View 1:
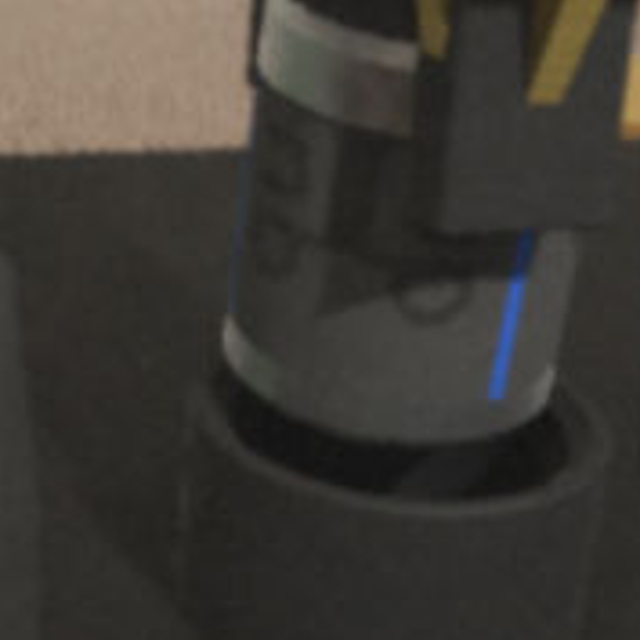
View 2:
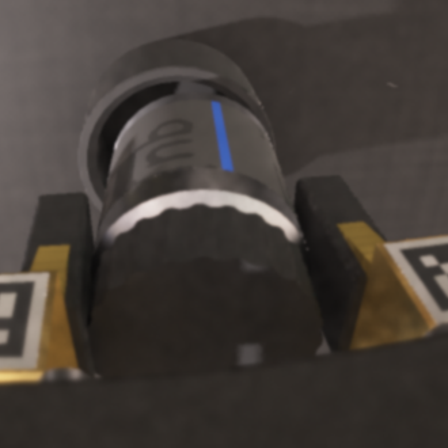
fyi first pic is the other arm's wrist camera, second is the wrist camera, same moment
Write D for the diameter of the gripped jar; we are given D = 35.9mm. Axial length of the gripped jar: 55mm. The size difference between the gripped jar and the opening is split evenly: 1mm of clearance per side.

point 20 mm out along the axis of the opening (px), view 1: [422, 236]
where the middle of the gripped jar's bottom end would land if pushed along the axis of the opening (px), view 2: [192, 158]
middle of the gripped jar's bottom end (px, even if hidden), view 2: [193, 163]
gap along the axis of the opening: 2.3 mm
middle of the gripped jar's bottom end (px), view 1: [384, 373]
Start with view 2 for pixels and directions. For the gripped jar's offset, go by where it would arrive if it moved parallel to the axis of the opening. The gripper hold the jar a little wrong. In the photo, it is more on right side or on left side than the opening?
Right side
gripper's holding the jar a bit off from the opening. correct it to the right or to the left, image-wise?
to the left
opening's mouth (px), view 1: [400, 406]
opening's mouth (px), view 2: [177, 162]
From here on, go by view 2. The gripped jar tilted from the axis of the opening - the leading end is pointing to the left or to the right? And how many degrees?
right, 3°
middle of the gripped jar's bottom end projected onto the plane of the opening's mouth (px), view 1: [382, 392]
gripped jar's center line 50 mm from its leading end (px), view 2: [203, 325]
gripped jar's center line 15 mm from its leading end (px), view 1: [404, 250]
